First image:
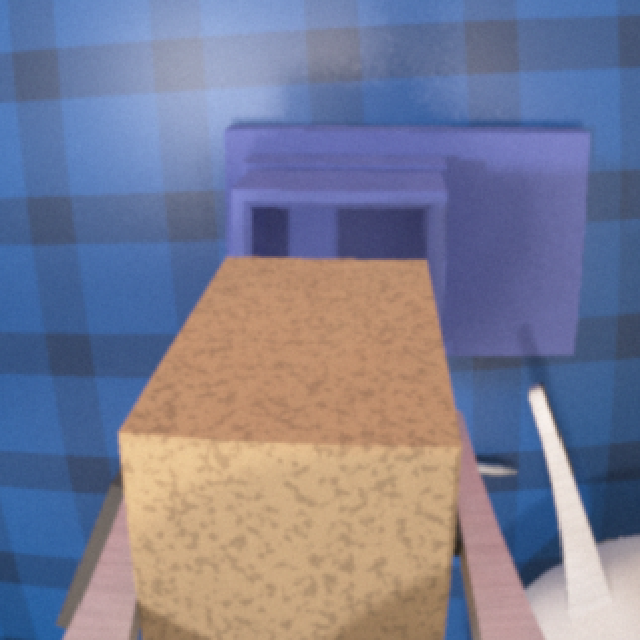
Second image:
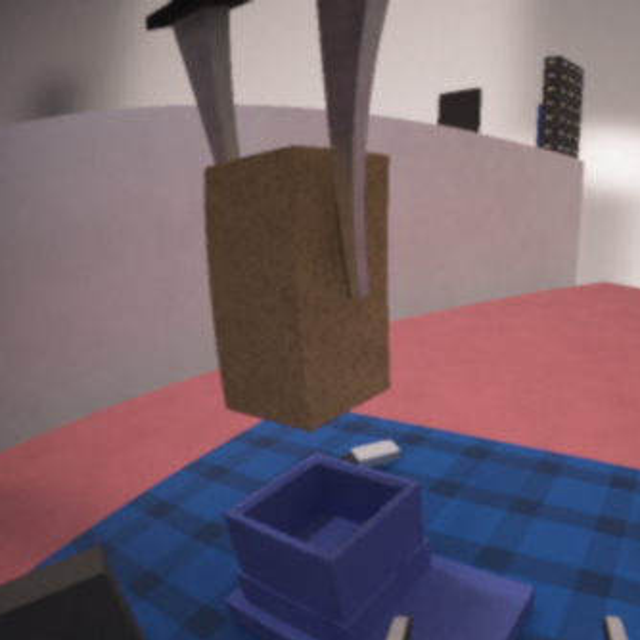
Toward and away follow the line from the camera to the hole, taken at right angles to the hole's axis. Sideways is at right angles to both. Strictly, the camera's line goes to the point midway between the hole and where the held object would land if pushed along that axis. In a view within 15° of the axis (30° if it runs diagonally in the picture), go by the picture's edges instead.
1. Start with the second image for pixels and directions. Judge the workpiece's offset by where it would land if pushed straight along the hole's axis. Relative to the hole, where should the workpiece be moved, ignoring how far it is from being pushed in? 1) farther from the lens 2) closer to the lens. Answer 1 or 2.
2

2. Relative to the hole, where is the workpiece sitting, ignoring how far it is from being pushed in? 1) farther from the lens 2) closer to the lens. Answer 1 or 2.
1
